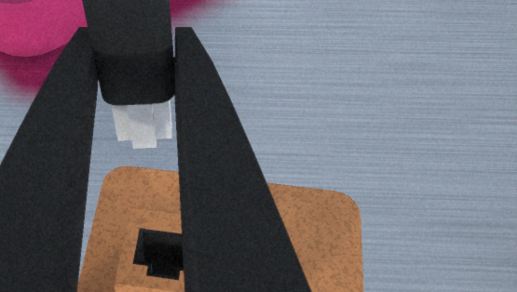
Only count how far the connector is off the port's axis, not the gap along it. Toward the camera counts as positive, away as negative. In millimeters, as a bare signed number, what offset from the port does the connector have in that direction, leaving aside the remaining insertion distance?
-20.4
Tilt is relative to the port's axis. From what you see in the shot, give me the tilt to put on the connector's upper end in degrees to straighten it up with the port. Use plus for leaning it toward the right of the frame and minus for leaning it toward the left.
3°
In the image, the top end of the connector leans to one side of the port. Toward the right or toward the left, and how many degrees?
Toward the left, 3°
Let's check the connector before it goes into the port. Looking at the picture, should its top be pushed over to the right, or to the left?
Right
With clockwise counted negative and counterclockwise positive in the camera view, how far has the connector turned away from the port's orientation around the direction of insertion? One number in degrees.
+9°
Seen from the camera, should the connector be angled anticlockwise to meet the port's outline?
No
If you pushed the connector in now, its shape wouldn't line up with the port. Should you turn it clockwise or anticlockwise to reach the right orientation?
Turn it clockwise.
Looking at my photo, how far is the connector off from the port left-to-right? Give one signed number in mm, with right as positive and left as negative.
-3.5 mm
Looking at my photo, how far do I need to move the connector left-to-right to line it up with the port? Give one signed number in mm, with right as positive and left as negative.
+3.5 mm
